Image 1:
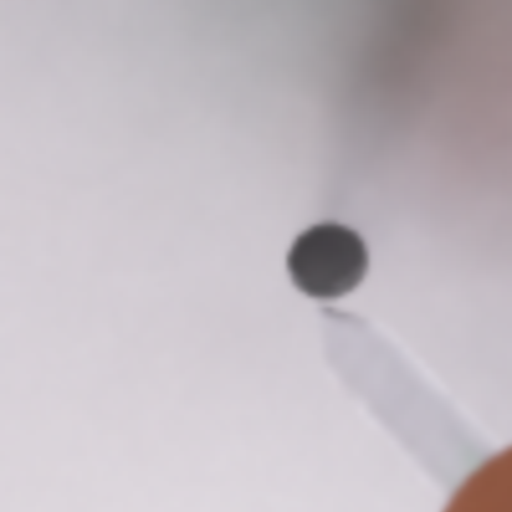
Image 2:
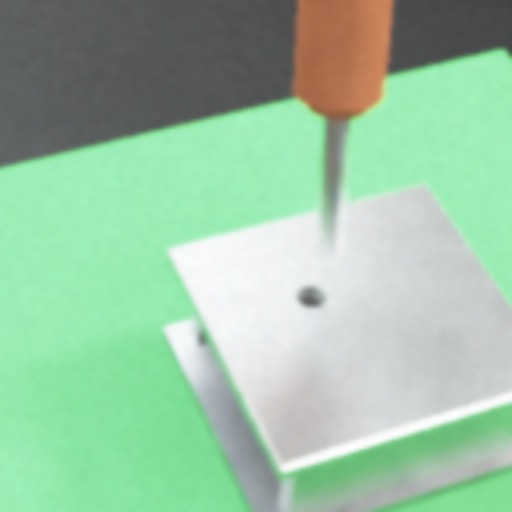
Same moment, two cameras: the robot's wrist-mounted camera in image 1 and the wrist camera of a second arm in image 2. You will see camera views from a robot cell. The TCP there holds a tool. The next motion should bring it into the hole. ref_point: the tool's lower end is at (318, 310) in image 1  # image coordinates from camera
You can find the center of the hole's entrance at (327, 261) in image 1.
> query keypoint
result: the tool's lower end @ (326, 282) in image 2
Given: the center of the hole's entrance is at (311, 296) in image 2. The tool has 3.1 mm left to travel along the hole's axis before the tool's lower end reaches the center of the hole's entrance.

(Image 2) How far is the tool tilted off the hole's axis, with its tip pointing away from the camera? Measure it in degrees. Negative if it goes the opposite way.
-18
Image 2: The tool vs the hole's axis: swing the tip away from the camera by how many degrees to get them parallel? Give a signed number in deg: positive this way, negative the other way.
18
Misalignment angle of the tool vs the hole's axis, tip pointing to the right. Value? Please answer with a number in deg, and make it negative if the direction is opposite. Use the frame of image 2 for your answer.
5
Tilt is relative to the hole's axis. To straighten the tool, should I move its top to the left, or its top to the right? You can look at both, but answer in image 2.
Top to the right
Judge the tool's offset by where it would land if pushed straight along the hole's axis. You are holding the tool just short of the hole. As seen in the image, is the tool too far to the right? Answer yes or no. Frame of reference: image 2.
Yes
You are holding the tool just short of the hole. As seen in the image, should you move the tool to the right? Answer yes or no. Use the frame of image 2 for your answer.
No
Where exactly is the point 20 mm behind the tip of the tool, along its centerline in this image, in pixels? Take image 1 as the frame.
(474, 475)
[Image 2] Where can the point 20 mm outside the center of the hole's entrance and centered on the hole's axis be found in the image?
(328, 194)
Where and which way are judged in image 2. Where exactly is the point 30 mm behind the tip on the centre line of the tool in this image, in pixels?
(340, 75)
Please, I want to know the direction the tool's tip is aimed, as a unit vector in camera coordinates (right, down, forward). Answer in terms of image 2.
[-0.01, 0.87, 0.49]
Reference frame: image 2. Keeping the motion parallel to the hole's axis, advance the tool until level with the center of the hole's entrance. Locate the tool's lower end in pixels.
(323, 297)
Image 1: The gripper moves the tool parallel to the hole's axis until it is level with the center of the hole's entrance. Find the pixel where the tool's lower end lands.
(315, 290)
